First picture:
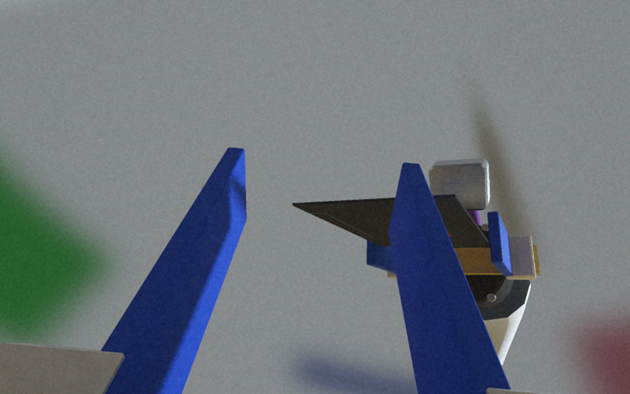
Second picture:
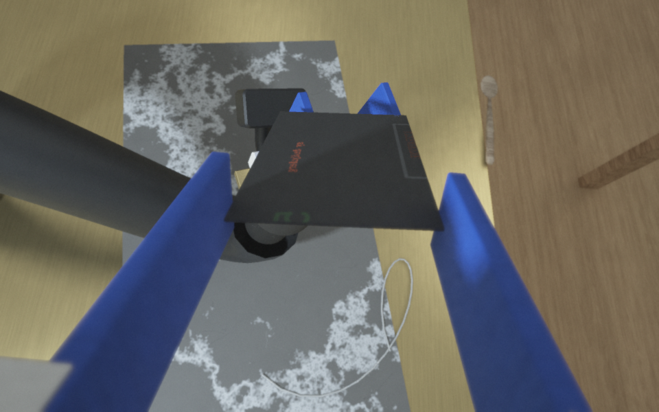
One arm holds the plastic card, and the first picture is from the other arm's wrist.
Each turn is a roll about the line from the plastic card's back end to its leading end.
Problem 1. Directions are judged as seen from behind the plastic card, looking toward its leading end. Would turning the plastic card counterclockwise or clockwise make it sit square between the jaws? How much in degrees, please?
clockwise, 3°

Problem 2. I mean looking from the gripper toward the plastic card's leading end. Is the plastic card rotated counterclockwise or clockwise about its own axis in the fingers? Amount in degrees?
counterclockwise, 3°

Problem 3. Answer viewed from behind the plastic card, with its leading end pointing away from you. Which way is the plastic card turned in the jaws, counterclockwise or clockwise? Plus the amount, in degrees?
counterclockwise, 3°
